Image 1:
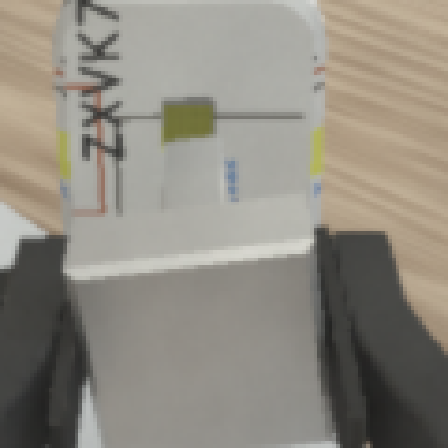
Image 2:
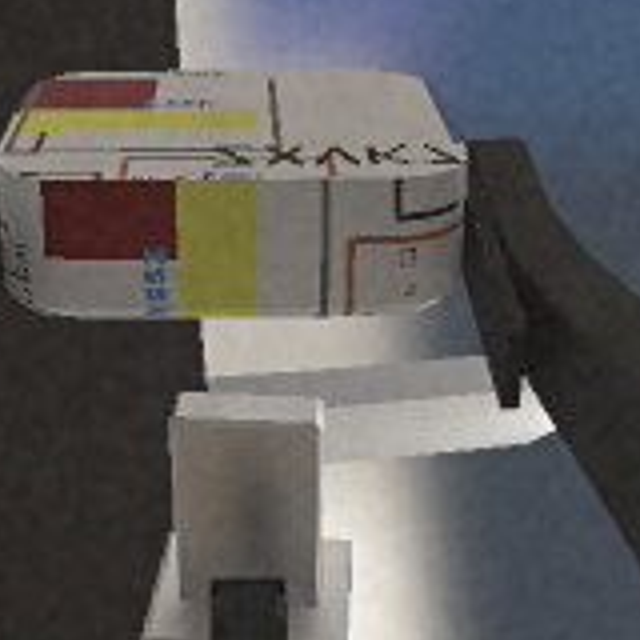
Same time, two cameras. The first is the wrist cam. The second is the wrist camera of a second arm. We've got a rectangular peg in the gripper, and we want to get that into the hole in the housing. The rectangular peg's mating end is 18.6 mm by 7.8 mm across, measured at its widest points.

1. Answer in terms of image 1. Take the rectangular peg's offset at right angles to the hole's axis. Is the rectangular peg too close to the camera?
Yes.

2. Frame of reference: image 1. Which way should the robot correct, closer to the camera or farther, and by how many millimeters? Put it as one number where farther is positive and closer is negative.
+3.1 mm

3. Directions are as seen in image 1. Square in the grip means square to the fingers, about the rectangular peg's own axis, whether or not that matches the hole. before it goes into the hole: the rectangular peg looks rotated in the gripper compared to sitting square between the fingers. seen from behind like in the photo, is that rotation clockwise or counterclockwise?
counterclockwise

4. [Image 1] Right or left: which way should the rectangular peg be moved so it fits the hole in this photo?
left

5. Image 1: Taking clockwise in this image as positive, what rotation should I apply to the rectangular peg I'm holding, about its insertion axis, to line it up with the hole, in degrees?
+7°
